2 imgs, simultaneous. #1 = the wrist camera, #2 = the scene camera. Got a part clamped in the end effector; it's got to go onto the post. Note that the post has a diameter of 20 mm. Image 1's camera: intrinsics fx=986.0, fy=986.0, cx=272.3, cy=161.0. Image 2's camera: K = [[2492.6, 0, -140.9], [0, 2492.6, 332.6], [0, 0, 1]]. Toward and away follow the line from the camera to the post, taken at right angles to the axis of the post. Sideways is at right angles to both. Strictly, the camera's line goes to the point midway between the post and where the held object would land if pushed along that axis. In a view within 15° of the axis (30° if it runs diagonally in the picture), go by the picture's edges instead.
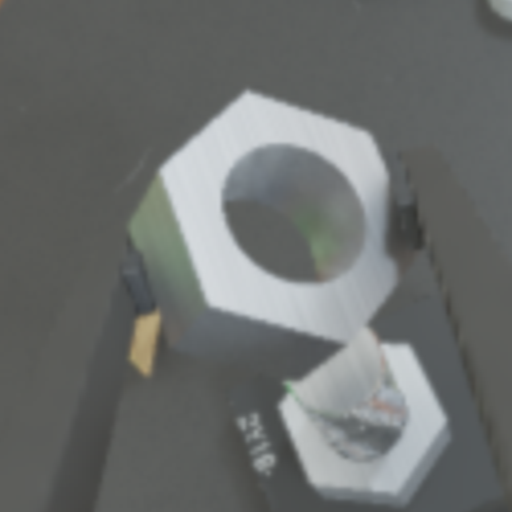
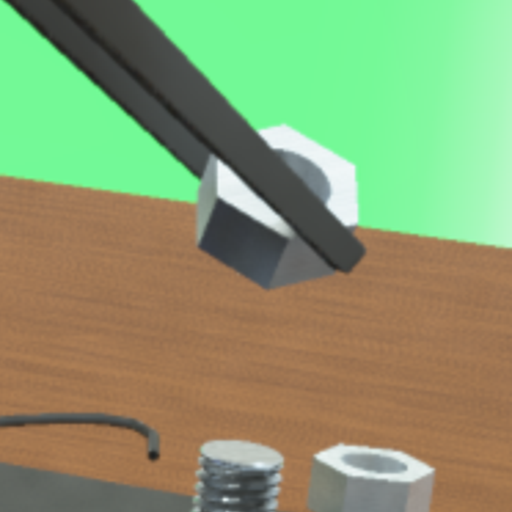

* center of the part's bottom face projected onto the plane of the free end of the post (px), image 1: (314, 365)
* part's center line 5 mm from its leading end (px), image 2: (271, 218)
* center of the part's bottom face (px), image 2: (264, 233)

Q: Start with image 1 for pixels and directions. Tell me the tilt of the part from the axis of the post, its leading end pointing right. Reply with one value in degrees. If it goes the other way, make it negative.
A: -30

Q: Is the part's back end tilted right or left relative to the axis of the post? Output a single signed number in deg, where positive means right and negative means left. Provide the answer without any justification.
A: 30
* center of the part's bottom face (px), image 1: (251, 263)
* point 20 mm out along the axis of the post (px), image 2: (252, 369)
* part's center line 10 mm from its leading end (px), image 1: (276, 234)
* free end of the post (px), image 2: (241, 452)
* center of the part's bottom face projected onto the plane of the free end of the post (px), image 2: (237, 447)
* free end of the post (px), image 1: (333, 363)
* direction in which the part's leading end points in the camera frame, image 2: [-0.17, 0.66, 0.73]

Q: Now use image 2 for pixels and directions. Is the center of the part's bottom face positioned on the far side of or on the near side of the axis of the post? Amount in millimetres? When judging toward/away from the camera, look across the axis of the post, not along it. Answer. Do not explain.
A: 3.4 mm to the far side

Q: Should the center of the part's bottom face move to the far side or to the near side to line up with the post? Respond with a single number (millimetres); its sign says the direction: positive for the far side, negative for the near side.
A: -3.4

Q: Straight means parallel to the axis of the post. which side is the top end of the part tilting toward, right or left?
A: right

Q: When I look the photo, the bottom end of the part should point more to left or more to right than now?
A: right
